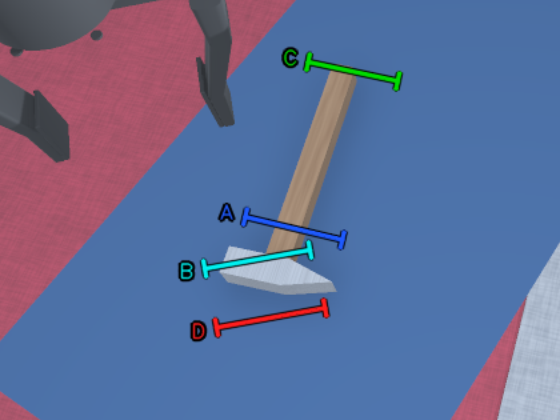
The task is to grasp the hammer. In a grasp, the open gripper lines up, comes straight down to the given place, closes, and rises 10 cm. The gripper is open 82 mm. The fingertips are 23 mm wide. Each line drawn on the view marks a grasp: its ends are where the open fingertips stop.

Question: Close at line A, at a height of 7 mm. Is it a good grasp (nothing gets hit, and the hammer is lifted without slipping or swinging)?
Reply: Yes.
